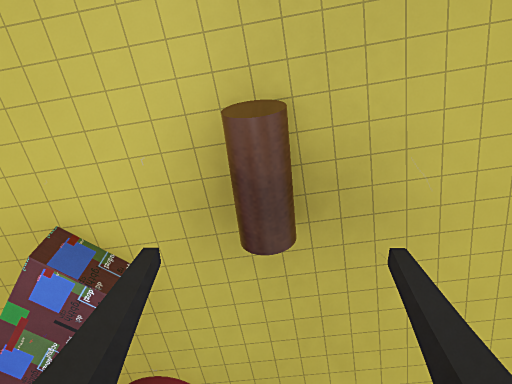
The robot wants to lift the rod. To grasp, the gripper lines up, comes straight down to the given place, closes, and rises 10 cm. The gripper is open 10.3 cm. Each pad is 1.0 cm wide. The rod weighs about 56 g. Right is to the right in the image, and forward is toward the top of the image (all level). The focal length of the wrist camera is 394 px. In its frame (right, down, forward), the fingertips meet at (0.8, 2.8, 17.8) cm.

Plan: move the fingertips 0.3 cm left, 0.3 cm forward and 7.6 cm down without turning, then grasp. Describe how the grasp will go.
It's held firmly, and lifts cleanly.

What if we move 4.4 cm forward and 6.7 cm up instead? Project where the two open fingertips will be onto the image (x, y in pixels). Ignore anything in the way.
(75, 269) and (487, 271)

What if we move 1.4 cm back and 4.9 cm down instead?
(184, 224) and (362, 224)

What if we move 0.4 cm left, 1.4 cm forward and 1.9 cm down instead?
(158, 207) and (374, 206)
